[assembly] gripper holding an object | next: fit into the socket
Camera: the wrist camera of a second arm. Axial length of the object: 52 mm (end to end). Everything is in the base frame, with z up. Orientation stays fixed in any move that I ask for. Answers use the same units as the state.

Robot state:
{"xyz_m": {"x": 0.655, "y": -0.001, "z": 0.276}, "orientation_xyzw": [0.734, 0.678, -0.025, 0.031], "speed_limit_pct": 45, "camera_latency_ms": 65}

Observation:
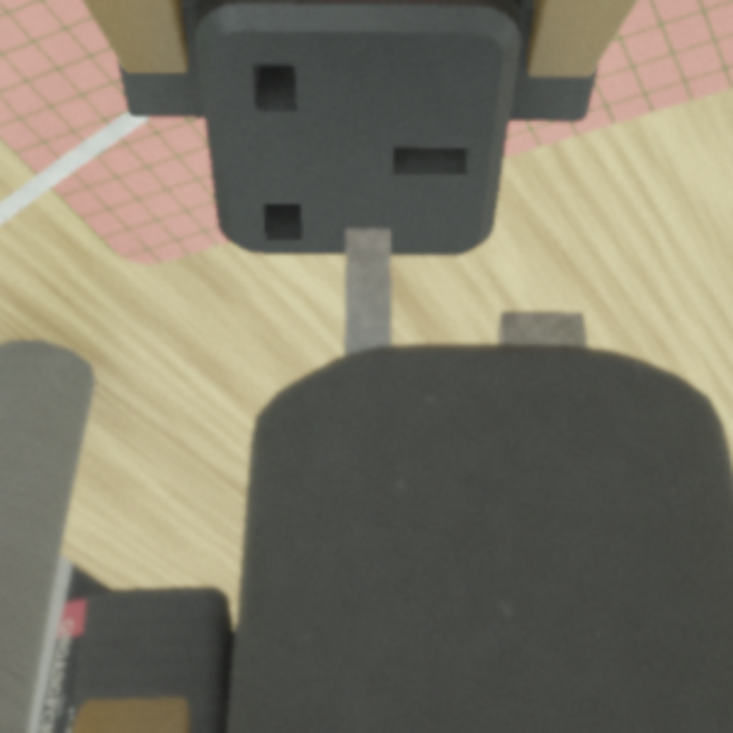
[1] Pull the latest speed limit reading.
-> 45%
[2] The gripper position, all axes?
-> {"x": 0.655, "y": -0.001, "z": 0.276}
